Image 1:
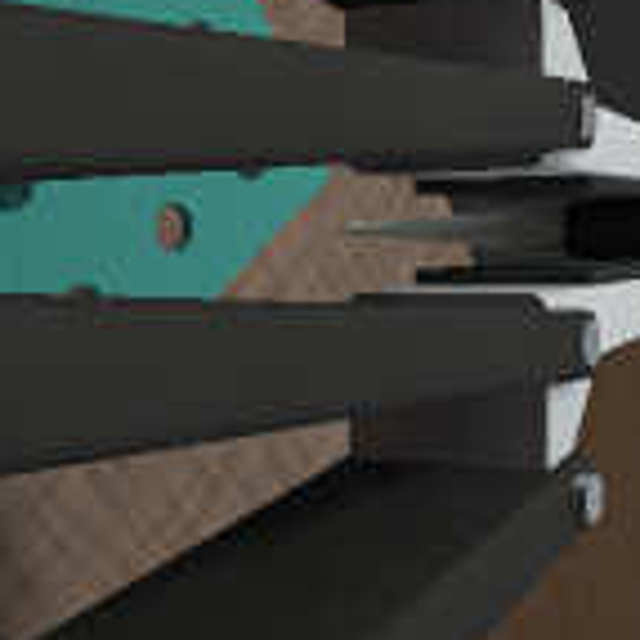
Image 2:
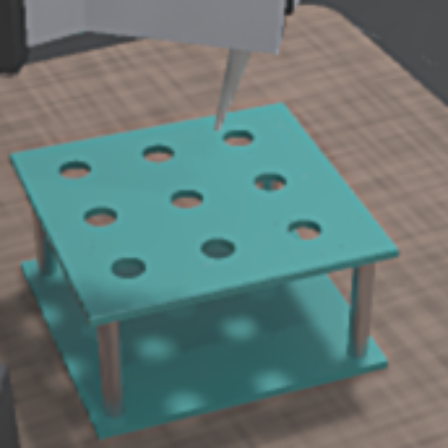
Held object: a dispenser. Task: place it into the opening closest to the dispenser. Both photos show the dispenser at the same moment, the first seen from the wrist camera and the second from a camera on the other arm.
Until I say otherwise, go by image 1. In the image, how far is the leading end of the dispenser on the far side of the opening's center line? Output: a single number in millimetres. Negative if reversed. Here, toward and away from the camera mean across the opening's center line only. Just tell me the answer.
0.0
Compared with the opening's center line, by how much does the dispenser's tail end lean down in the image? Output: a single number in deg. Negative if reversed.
1
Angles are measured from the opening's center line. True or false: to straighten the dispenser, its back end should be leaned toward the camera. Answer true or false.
true
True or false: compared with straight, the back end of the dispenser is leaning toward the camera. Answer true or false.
false
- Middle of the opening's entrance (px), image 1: (174, 227)
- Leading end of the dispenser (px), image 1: (342, 229)
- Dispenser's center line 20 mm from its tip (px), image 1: (481, 229)
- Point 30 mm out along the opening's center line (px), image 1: (341, 224)
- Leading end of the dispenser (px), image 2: (217, 128)
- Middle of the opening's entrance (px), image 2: (218, 248)
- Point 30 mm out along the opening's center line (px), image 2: (217, 128)
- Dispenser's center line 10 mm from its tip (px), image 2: (229, 88)
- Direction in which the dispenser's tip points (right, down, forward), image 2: [-0.26, 0.68, 0.69]
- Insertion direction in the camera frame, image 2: [-0.01, 0.75, 0.67]
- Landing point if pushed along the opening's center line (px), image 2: (217, 250)
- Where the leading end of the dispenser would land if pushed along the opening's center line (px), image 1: (174, 232)
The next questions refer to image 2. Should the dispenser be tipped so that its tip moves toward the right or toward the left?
Its tip should move toward the right.
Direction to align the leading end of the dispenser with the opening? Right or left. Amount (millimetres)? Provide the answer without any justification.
0.2 mm right
